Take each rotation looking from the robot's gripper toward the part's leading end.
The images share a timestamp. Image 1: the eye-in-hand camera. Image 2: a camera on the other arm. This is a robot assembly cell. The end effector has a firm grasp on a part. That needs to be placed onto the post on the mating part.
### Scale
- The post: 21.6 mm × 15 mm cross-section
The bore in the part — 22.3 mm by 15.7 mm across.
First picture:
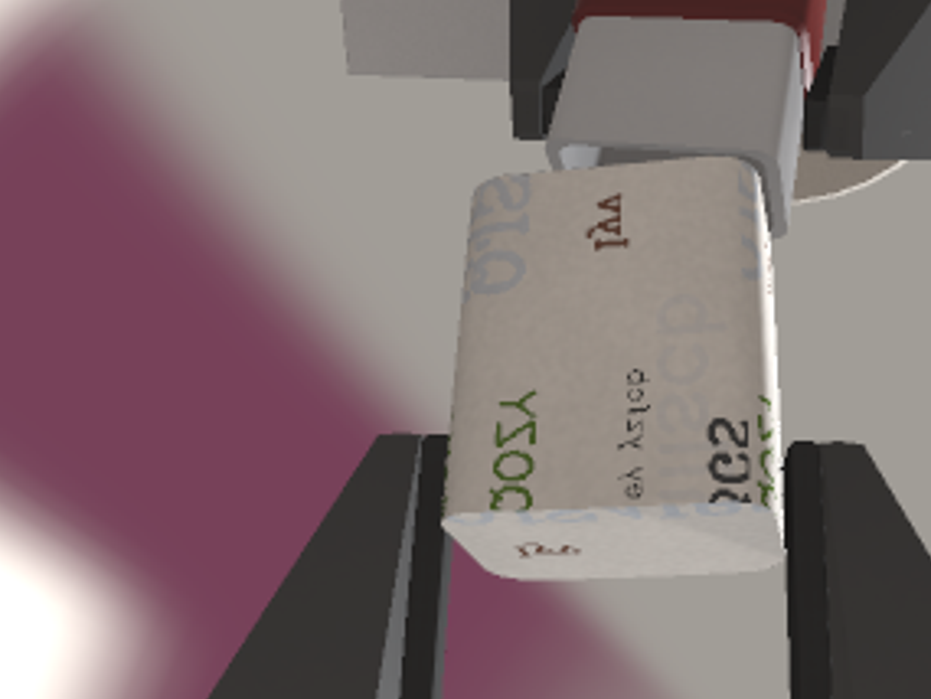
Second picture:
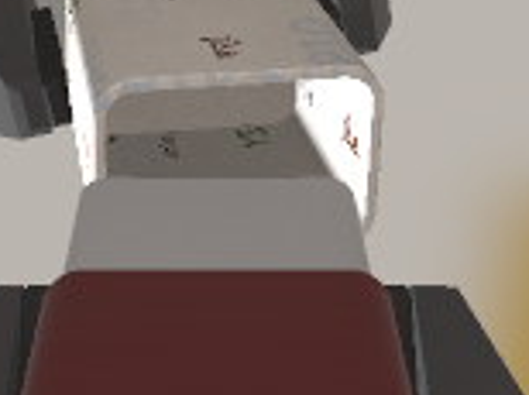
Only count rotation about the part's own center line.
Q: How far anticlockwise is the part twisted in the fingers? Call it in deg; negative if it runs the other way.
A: 11.4
